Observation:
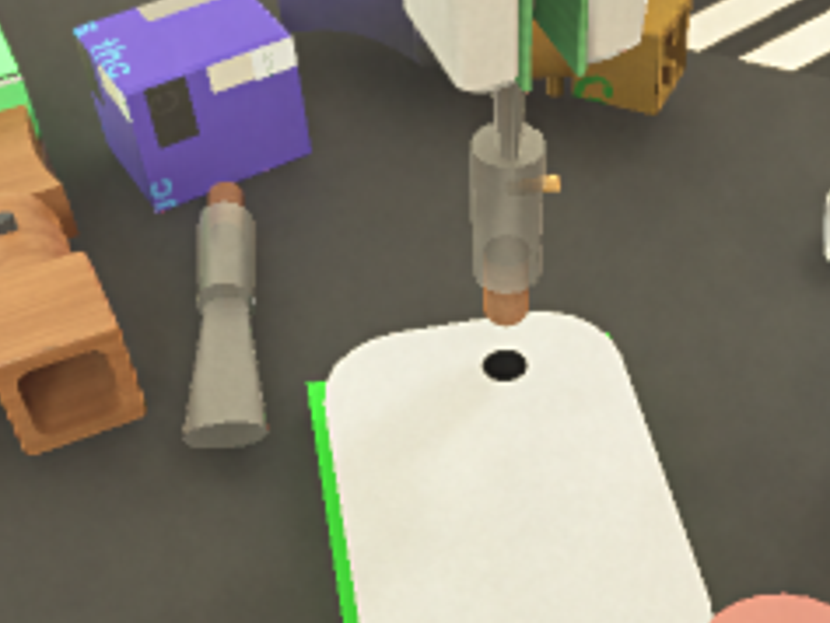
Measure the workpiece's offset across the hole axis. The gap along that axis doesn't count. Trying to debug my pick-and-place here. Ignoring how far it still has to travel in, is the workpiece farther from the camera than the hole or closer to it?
Farther
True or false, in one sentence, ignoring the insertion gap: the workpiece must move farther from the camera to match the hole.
False, it must not move farther from the camera.
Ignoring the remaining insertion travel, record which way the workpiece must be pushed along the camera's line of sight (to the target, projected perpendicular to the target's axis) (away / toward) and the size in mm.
Toward, 1.3 mm
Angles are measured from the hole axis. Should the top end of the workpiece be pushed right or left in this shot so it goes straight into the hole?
Left.
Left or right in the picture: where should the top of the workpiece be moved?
Left
